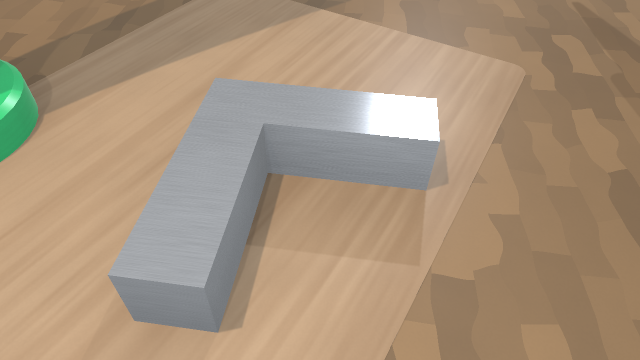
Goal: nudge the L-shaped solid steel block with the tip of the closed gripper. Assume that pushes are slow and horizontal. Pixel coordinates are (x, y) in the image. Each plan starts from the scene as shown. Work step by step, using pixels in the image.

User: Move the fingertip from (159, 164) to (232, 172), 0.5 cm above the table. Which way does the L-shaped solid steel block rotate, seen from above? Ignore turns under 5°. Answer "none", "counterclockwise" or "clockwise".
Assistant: Center of mass: (274, 164)
Looking along the push, its line passes 0.1 cm left of the center of mass.
That leaves almost no lever to turn it.
Answer: none

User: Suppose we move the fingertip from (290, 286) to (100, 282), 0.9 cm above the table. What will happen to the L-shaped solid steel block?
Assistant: Center of mass: (274, 164)
Looking along the push, its line passes 5.6 cm left of the center of mass.
Pushing on the left turns it clockwise.
Answer: It slides, and turns clockwise by about 30° (seen from above).
